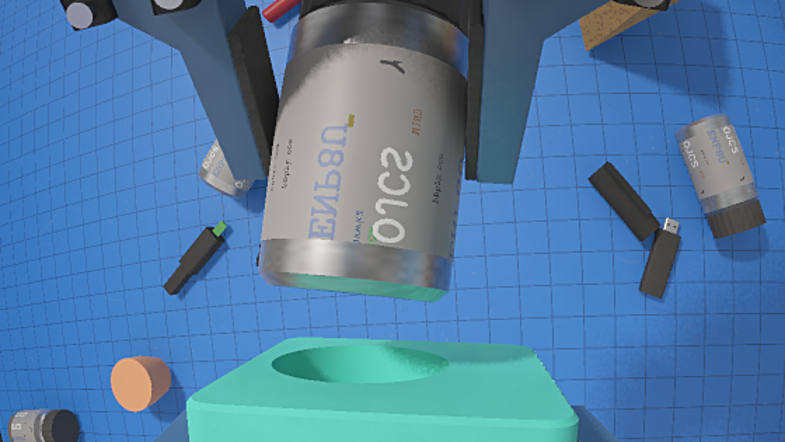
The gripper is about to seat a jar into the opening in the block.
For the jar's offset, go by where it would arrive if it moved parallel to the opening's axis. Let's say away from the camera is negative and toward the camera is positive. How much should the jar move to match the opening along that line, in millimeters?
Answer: -8.8 mm
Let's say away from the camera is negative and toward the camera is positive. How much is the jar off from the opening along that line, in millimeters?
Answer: +8.8 mm
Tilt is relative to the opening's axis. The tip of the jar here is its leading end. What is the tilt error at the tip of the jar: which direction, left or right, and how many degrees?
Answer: Left, 5.9°
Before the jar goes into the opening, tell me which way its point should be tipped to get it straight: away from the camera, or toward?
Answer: Away
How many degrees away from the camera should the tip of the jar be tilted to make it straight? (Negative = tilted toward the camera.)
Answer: 5.7°
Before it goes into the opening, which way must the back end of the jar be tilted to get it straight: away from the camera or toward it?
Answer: The back end must be tilted 5.7° toward the camera.
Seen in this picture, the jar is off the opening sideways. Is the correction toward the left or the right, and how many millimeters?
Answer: Toward the right, 1.4 mm
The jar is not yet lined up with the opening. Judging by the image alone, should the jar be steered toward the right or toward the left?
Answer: Toward the right
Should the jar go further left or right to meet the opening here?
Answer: right
